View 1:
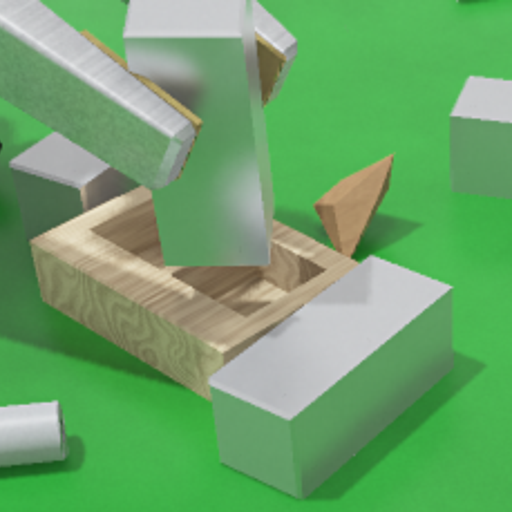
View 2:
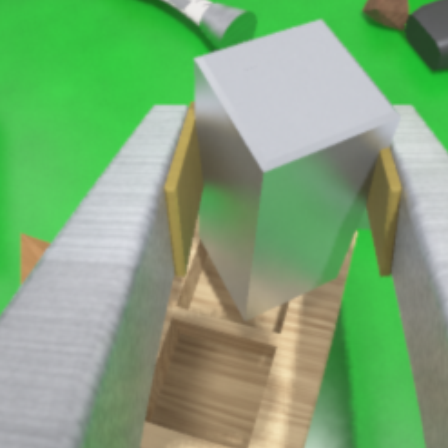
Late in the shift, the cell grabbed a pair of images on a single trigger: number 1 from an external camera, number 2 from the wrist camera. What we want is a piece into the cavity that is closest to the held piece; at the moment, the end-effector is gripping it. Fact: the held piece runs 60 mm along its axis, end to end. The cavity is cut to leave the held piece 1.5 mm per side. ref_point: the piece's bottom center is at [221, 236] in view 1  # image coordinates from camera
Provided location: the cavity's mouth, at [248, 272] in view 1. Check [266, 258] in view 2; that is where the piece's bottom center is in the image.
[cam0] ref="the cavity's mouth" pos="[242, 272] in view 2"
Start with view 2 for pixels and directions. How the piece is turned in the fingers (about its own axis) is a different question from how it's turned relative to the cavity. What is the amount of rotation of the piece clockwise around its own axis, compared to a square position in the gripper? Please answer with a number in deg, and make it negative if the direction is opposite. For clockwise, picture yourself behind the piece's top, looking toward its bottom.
-29

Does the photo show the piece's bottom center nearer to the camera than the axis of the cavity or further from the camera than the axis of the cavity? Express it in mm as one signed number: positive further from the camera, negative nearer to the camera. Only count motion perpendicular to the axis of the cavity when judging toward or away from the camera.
-2.6

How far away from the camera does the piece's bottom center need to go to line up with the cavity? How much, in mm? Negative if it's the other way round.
2.6

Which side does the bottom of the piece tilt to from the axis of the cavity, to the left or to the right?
Left

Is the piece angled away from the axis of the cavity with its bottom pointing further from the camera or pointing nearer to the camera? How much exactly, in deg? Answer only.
2 deg nearer

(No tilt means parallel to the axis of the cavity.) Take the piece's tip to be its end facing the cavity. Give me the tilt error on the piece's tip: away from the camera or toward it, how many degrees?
Toward the camera, 2°

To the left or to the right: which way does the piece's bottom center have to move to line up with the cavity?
Left

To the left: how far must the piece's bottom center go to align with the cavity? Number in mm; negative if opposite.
6.0
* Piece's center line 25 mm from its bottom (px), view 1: [207, 144]
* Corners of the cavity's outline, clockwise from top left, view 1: [169, 274], [251, 230], [327, 269], [245, 317]
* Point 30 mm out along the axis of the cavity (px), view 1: [235, 159]
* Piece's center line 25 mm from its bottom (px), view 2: [276, 202]
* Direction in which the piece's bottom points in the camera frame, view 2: [-0.10, 0.62, 0.78]
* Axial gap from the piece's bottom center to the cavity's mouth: 13.0 mm
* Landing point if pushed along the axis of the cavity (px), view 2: [268, 279]
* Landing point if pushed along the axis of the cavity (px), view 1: [227, 283]

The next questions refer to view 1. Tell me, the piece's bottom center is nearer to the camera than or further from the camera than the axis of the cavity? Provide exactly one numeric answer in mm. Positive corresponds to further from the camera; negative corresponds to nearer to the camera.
-4.0

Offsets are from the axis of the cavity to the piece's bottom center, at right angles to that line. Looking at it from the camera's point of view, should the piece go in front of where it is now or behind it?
behind
